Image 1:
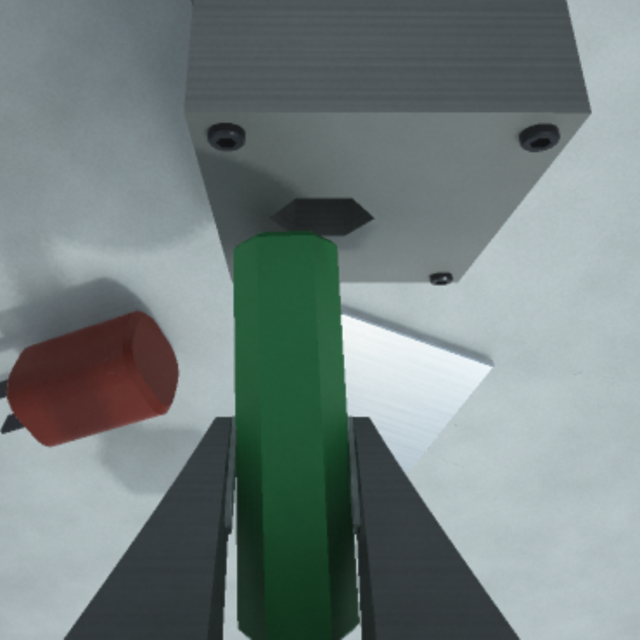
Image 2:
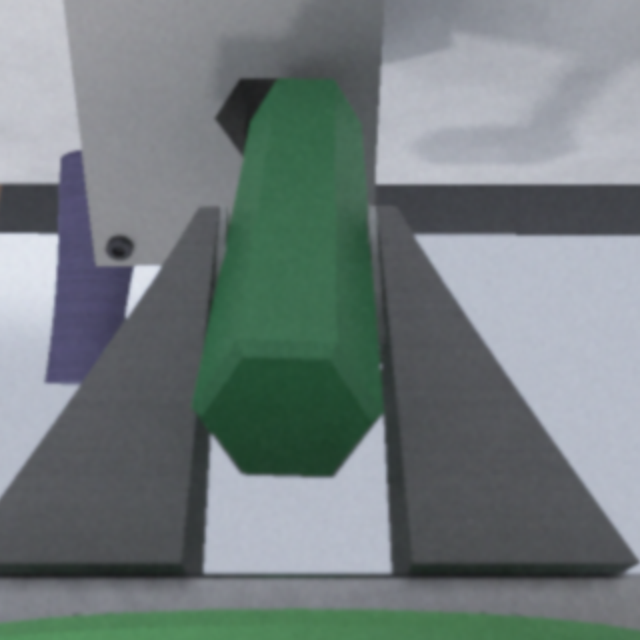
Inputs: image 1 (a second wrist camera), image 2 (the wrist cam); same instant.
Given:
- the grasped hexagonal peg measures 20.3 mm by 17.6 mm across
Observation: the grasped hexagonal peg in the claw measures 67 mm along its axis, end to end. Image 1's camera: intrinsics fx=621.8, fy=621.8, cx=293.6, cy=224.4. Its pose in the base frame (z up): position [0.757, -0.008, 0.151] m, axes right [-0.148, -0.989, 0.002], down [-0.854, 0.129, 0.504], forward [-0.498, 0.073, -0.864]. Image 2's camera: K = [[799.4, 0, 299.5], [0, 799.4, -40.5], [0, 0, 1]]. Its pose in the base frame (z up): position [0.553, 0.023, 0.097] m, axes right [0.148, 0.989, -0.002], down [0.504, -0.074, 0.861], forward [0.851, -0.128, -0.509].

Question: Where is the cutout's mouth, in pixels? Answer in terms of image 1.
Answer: (322, 218)
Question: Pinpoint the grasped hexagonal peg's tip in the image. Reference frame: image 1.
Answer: (285, 241)
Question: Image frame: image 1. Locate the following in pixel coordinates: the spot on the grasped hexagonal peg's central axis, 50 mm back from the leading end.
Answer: (294, 520)
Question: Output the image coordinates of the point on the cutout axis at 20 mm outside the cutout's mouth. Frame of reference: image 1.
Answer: (323, 318)
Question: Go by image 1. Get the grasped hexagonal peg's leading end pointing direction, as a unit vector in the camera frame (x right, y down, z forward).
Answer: [-0.04, -0.96, 0.28]
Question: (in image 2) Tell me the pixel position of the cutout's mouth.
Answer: (268, 118)
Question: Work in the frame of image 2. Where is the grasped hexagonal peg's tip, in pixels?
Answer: (306, 120)
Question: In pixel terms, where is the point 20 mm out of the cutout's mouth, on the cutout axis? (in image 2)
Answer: (264, 186)
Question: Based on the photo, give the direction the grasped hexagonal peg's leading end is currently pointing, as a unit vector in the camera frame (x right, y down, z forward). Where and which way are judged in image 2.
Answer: [0.04, -0.27, 0.96]
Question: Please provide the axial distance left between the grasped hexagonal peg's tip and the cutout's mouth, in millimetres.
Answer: 4.0 mm
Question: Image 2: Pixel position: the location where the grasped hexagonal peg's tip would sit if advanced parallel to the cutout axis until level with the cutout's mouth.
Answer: (306, 107)
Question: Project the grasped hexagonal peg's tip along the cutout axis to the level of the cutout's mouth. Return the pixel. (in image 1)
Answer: (285, 223)
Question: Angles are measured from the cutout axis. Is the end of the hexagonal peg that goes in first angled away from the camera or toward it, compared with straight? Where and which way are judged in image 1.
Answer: toward
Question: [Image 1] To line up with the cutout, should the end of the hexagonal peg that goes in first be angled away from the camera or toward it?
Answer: away
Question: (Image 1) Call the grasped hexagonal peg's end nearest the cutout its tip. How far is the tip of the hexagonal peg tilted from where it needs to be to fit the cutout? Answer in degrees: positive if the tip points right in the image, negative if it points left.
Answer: -2°
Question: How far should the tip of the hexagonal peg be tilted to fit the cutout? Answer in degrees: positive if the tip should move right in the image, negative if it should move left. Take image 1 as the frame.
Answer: +2°
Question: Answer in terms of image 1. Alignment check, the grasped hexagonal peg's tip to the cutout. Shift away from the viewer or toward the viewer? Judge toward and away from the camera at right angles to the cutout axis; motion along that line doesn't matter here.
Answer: Toward
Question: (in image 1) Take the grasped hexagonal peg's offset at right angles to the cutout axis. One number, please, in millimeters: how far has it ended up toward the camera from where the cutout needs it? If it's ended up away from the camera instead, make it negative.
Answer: -2.2 mm
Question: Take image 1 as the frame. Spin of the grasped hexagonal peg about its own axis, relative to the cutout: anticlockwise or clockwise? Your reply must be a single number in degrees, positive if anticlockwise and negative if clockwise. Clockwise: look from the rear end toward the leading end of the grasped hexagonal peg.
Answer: 0
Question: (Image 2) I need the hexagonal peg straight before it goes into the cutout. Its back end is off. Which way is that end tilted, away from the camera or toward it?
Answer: Toward the camera.
